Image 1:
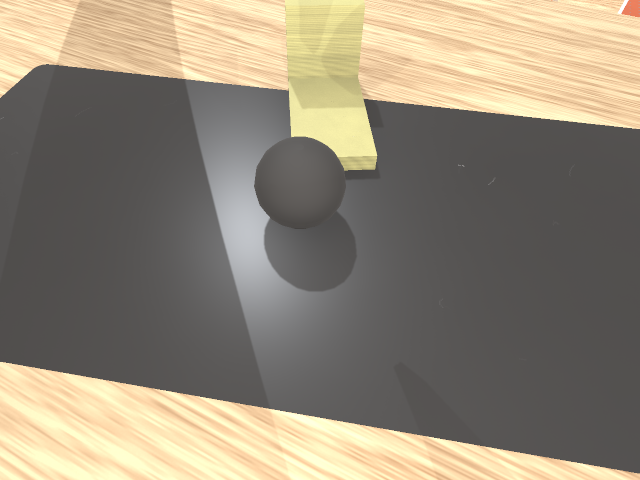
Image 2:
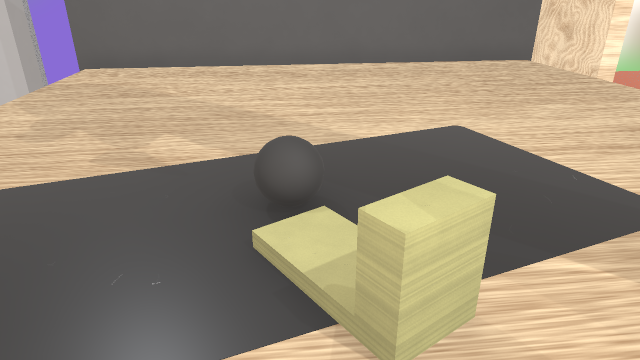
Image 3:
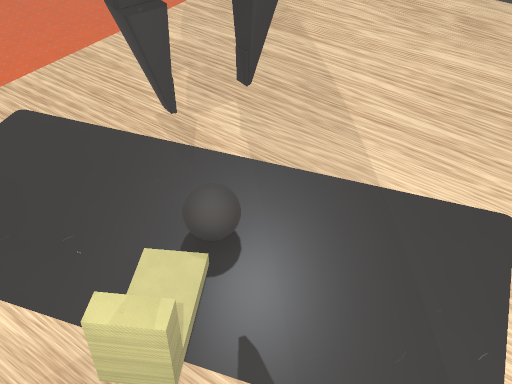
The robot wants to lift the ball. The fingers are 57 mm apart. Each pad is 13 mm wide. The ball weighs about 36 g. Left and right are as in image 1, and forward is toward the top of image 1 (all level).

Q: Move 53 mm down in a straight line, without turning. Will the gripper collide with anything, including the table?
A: No.
